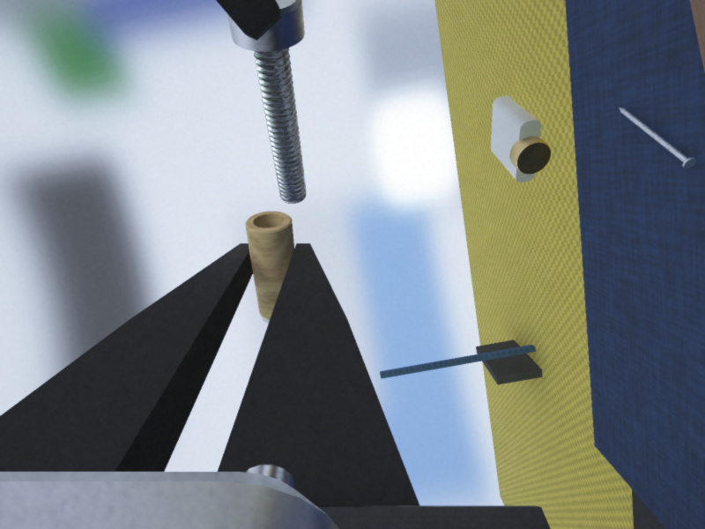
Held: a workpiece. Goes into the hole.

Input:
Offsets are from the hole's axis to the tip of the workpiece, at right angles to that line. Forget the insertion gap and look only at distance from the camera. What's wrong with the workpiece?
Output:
Too far from the camera.
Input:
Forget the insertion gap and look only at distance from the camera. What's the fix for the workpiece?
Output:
Move it toward the camera.
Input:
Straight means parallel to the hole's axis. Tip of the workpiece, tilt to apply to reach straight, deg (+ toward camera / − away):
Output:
18.2°
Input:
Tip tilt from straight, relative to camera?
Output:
18.2° away from the camera.
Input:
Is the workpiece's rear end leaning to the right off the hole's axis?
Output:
No
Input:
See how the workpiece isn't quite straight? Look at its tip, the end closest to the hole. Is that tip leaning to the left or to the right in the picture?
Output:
Right
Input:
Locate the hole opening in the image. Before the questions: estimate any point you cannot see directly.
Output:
x=268, y=220
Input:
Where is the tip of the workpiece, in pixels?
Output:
x=293, y=195
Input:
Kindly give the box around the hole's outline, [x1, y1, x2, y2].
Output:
[253, 213, 283, 227]
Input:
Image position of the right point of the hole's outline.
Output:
x=283, y=219
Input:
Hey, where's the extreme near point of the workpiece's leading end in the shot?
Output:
x=294, y=204
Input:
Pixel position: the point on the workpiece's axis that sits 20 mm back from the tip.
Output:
x=284, y=137
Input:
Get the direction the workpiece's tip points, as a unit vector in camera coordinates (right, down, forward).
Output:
[0.00, 0.62, 0.79]
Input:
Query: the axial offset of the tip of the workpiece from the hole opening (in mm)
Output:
5.7
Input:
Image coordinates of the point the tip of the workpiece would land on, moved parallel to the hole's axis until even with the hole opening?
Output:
x=294, y=212
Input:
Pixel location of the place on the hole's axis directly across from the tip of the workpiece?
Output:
x=266, y=202
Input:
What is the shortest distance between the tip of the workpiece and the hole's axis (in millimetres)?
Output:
8.8
